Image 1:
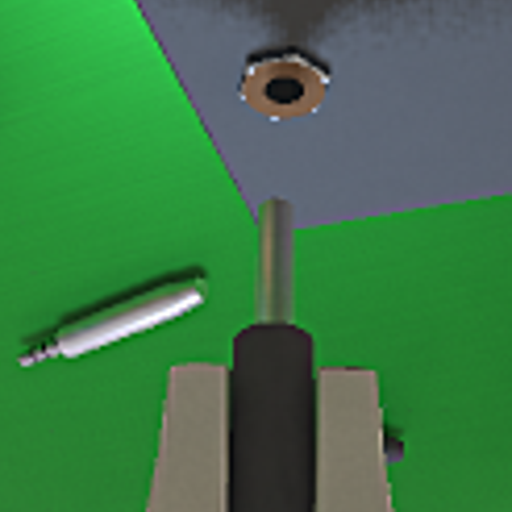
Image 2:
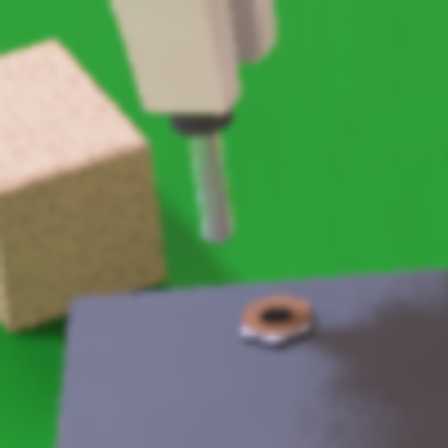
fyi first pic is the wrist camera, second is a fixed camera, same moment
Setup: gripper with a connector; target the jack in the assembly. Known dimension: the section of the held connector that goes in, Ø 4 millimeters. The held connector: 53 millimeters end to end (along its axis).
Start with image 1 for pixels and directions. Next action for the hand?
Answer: Move the connector 0.5 mm right and 7.0 mm to the near side. Then push it straight in.
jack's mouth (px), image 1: x=284, y=90
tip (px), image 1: x=276, y=205
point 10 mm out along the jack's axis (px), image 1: x=282, y=156
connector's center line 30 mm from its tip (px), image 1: x=271, y=447
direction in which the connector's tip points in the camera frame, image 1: [0.01, -0.87, 0.49]
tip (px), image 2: x=219, y=237
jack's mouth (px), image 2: x=276, y=316
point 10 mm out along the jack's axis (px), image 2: x=269, y=251
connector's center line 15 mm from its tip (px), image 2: x=205, y=139
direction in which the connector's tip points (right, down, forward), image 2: [0.10, 0.89, 0.44]
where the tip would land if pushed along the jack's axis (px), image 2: x=228, y=308
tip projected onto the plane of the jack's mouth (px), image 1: x=278, y=131

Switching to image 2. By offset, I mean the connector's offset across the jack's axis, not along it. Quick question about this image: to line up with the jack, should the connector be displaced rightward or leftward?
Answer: It should be displaced rightward.

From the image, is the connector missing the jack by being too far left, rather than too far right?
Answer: Yes
